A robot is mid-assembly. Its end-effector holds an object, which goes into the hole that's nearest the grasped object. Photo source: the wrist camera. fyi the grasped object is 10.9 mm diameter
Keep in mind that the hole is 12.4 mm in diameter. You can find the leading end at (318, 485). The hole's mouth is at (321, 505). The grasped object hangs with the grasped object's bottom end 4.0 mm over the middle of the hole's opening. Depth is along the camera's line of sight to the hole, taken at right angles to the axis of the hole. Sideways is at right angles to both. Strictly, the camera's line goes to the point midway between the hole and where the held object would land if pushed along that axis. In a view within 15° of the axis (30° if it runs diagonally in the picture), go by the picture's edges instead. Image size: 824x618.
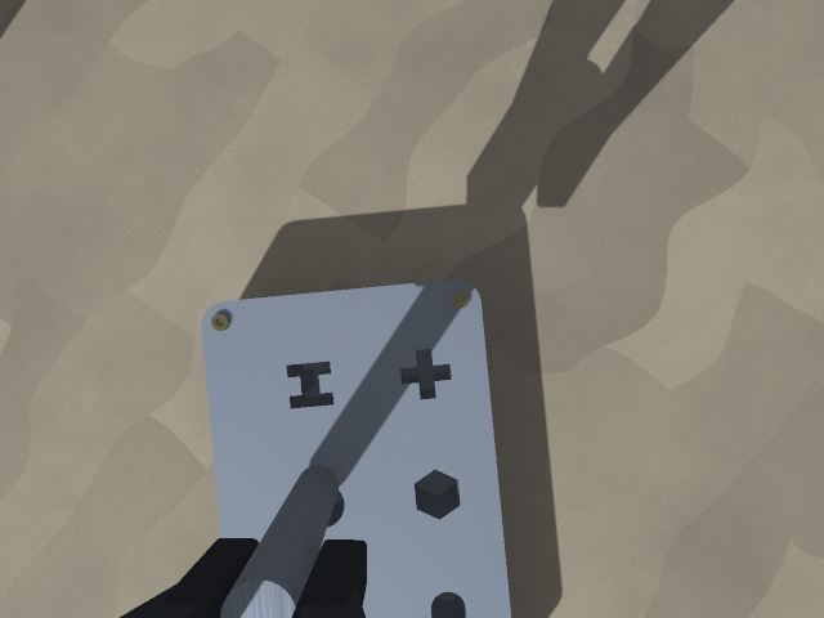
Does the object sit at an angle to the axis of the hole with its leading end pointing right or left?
left
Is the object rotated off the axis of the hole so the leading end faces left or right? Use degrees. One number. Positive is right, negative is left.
-2
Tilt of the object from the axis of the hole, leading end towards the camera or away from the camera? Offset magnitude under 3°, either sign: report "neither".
neither
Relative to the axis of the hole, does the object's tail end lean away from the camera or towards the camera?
towards
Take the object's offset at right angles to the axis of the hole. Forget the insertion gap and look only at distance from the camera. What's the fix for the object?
Move it away from the camera.
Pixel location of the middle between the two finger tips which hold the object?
(291, 563)
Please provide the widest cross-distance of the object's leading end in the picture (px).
42 px
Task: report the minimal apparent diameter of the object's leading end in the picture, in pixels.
41 px
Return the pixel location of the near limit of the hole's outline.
(332, 485)
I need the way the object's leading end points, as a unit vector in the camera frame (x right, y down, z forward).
[-0.03, 0.03, 1.00]
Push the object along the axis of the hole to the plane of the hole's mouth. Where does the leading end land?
(320, 482)
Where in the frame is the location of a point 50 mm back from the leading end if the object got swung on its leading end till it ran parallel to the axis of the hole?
(279, 550)
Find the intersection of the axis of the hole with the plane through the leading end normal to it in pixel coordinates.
(319, 509)
